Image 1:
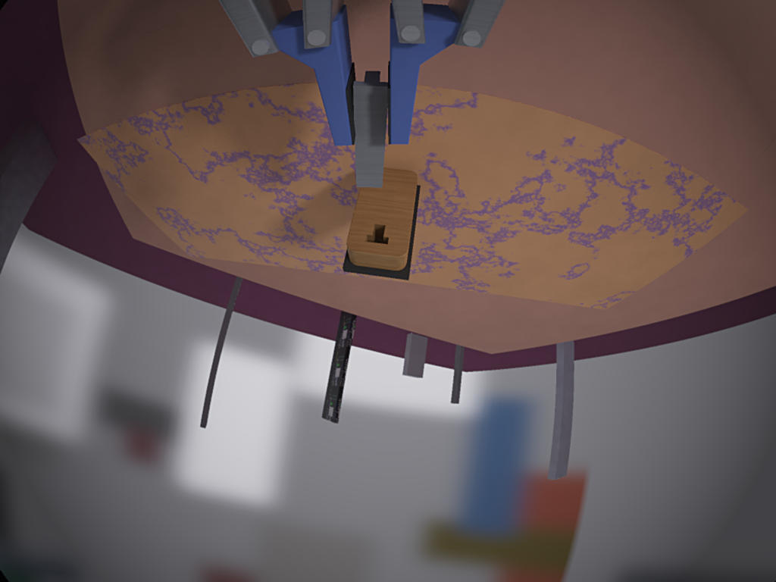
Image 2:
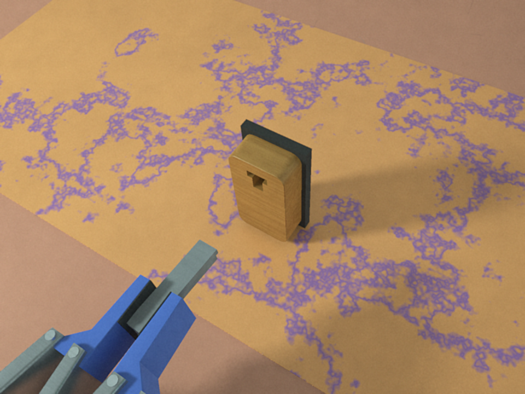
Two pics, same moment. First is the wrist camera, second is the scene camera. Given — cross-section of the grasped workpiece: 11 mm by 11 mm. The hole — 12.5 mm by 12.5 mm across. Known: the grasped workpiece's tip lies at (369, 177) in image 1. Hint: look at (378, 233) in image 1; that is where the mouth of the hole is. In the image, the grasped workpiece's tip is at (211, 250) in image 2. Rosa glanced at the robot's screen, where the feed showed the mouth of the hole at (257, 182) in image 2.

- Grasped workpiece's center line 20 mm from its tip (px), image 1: (370, 143)
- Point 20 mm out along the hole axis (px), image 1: (377, 212)
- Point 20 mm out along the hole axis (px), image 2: (235, 210)
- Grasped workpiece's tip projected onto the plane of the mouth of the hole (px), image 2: (262, 184)
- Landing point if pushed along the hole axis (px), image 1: (373, 232)
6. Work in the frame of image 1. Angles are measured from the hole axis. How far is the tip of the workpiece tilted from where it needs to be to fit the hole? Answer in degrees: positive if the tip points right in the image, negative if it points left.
-3°
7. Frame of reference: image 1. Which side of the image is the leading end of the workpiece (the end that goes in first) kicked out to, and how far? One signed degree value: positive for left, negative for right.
3°
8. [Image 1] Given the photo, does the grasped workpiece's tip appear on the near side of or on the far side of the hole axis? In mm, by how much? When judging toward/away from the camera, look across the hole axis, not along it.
0.7 mm to the far side
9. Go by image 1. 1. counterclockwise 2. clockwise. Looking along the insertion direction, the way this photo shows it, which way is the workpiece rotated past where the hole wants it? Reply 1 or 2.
1
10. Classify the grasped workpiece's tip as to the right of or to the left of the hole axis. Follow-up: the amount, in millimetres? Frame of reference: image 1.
2.8 mm left
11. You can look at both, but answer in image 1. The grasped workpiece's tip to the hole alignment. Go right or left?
Right
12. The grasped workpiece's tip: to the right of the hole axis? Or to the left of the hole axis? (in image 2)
Right
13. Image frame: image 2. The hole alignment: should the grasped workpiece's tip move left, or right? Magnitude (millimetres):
2.7 mm left
